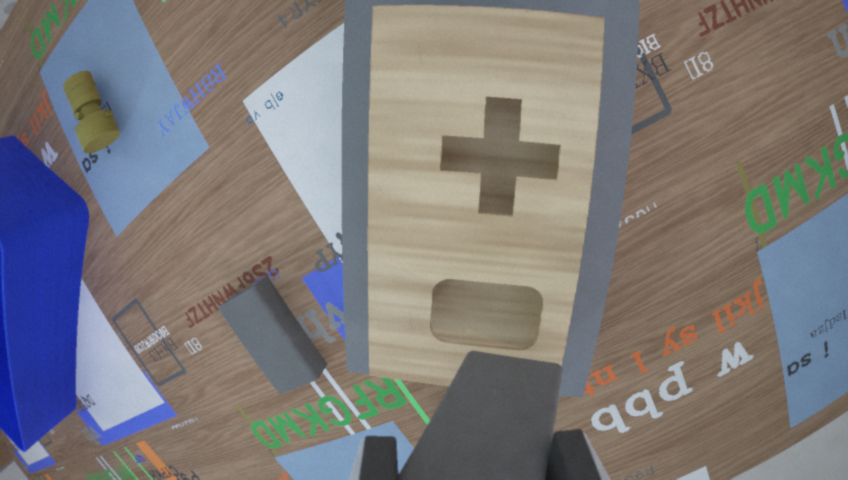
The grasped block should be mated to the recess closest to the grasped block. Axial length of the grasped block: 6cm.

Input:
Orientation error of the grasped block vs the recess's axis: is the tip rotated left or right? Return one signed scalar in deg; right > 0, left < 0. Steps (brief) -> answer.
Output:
Tip at (511, 380)
30 mm back along its center line: (492, 438)
If it were straight, that would be at (510, 443)
The difference has a component of 19.0 px left
At about 3.72 px/mm, that's 19.0 / 3.72 = 5.1 mm
Its back end leans asin(5.1 / 30) = 10° that way, so its tip points right
Final answer: 10

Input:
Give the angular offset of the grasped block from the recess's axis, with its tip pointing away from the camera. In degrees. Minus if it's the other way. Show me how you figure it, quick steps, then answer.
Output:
Tip at (511, 380)
30 mm back along its center line: (492, 438)
If it were straight, that would be at (510, 443)
The difference has a component of 3.1 px closer to the camera
At about 2.67 px/mm, that's 3.1 / 2.67 = 1.2 mm
Its back end leans asin(1.2 / 30) = 2° that way, so its tip points farther from the camera
Final answer: 2

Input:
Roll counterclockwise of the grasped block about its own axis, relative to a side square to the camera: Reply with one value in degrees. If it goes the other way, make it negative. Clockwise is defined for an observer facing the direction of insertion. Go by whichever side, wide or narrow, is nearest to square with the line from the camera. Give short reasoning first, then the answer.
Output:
Across its tip, its midline runs from (465, 372) to (559, 387)
Square to the camera, that would run from (466, 366) to (558, 393)
So it's rolled about 9° counterclockwise
Final answer: 9

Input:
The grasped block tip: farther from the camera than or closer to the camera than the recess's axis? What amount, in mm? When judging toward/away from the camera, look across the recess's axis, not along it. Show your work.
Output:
Tip at (511, 380), recess at (485, 315)
Gap along the axis ≈ 20.9 mm
Pushed straight in, it lands at (512, 347)
Its miss has a component of 30.6 px farther from the camera
Scale that way ≈ 2.43 px/mm
Offset = 30.6 / 2.43 = 12.6 mm
Final answer: Farther, 12.6 mm

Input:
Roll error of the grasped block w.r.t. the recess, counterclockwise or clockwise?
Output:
Counterclockwise

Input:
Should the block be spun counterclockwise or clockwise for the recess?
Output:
Clockwise

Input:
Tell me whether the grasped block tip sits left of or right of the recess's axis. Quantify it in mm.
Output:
Right, 9.9 mm

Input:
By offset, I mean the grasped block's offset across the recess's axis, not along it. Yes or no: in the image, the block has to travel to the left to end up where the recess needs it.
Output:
Yes
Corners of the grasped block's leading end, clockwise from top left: (466, 349), (564, 363), (555, 409), (463, 394)
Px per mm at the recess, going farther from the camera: 2.5
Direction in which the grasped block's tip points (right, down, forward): [0.34, -0.26, 0.91]
